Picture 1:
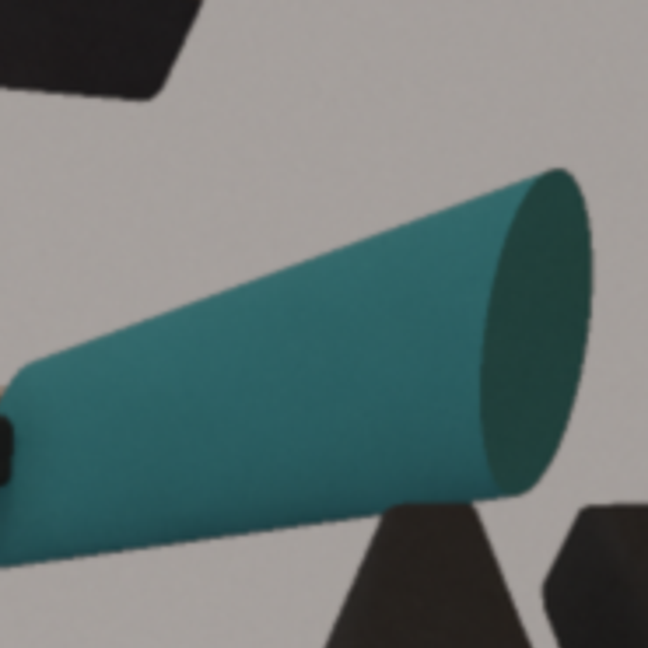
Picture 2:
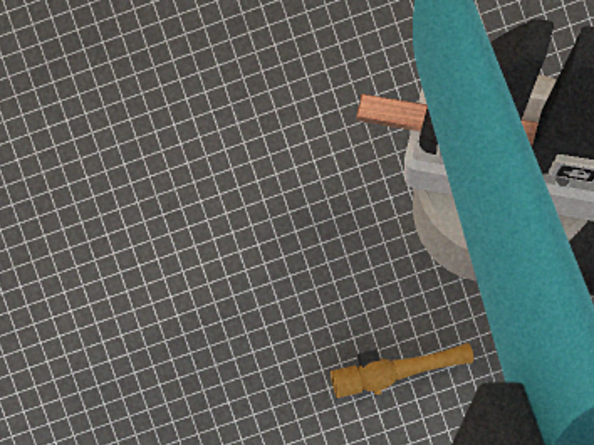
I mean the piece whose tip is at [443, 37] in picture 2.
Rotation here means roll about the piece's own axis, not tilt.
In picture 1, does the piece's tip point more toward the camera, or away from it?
toward
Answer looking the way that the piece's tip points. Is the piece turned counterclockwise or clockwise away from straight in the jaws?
counterclockwise
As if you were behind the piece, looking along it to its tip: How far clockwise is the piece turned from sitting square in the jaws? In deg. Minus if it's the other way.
-15
